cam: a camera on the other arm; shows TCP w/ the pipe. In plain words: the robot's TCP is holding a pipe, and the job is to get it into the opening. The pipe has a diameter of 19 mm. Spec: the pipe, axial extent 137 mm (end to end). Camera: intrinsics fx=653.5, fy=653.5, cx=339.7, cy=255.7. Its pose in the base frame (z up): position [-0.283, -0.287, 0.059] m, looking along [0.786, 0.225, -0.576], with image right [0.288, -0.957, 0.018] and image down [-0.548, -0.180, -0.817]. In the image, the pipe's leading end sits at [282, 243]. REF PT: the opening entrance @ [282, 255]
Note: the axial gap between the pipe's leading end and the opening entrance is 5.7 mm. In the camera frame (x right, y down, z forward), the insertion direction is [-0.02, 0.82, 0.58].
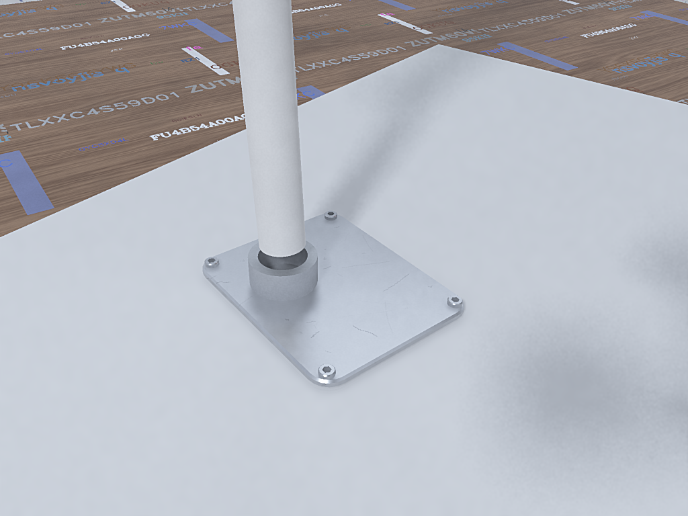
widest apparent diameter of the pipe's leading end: 47 px
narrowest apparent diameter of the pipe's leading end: 25 px
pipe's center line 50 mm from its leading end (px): [272, 128]
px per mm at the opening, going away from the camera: 1.4
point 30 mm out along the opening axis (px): [280, 191]
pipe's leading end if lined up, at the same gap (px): [282, 243]
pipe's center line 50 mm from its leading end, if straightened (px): [277, 129]
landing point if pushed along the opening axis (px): [282, 255]
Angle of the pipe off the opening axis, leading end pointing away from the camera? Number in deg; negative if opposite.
-1
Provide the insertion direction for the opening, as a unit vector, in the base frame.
[0.00, 0.00, -1.00]
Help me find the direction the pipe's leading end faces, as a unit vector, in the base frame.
[0.00, -0.04, -1.00]
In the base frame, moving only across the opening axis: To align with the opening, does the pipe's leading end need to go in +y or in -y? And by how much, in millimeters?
0.0 mm
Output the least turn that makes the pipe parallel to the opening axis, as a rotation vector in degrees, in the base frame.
[2, 0, 0]
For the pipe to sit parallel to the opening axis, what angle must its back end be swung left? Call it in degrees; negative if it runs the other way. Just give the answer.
-2
